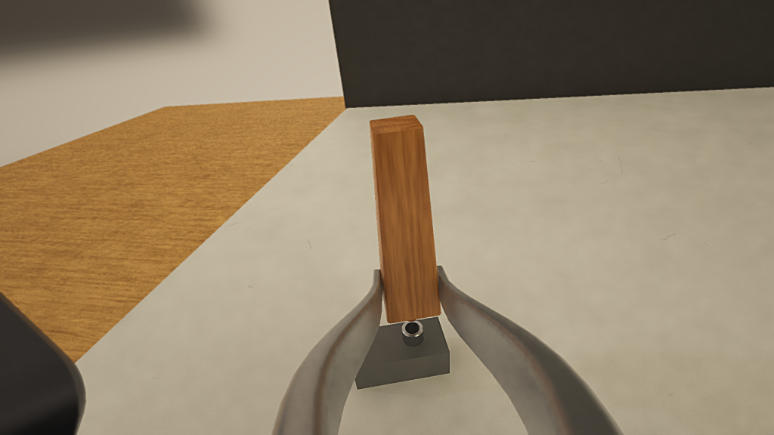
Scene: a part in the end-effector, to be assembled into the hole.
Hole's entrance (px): (412, 327)
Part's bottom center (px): (411, 316)
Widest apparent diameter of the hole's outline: 15 px
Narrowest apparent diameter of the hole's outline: 12 px
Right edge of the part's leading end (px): (417, 316)
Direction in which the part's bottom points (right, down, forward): [0.10, 0.84, 0.53]
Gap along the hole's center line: 7.1 mm
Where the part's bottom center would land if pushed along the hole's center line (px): (412, 327)
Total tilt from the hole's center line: 0.2°
